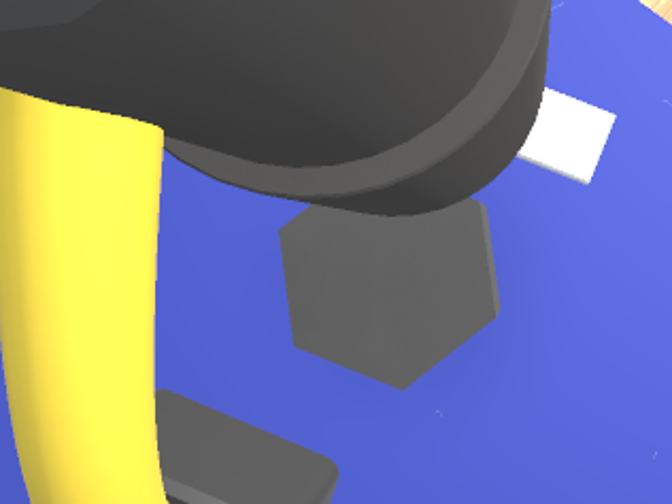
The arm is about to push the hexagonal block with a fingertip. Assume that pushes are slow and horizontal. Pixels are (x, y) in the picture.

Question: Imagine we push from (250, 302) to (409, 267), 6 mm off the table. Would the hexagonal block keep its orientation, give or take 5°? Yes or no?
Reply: Yes

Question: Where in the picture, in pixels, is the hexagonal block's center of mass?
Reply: (396, 271)

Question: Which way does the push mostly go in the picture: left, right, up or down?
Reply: right
